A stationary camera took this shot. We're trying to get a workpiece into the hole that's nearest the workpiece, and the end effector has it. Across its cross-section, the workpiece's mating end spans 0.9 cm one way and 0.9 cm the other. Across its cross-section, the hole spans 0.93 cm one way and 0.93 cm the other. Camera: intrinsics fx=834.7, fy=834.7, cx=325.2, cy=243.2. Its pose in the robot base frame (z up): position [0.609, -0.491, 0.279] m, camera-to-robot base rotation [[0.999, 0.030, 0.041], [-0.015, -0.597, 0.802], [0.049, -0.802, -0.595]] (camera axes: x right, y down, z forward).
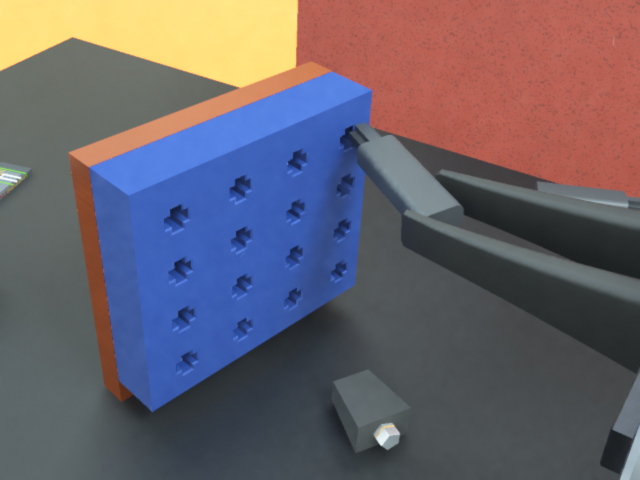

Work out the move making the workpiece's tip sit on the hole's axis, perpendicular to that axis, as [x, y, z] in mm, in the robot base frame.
[-1.7, -1.7, -2.7]
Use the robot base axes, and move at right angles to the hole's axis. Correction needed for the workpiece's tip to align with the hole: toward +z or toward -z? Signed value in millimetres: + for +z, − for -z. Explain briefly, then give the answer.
Move toward the bottom of the picture ≈ 3.6 mm, along [-0.42, -0.42, -0.81]
Move away from the viewer ≈ -0.4 mm, along [0.57, 0.57, -0.59]
z: 3.6 × -0.81 + -0.4 × -0.59 = -2.7 mm
Answer: -2.7
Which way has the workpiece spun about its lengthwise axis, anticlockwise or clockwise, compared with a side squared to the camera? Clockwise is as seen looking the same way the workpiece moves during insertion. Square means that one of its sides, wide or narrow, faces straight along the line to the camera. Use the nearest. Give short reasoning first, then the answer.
Across its tip, its midline runs from x=349, y=136 to x=370, y=130
Square to the camera, that would run from x=351, y=141 to x=368, y=125
So it's rolled about 32° clockwise
Answer: Clockwise
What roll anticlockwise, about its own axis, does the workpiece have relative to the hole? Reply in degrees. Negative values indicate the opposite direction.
+8
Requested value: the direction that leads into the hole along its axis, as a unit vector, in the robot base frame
[-0.70, 0.71, 0.00]
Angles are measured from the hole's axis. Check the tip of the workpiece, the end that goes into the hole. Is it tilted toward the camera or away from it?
Away from it
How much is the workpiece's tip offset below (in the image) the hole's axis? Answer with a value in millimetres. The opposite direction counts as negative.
-3.6
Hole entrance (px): x=349, y=138
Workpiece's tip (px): x=359, y=133
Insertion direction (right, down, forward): [-0.71, -0.45, 0.54]
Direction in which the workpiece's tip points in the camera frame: [-0.42, -0.58, 0.69]
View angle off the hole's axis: 55 degrees
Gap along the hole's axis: 3.0 mm
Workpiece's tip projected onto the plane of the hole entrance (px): x=354, y=130
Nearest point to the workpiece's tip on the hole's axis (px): x=355, y=141
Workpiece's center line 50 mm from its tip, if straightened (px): x=466, y=187
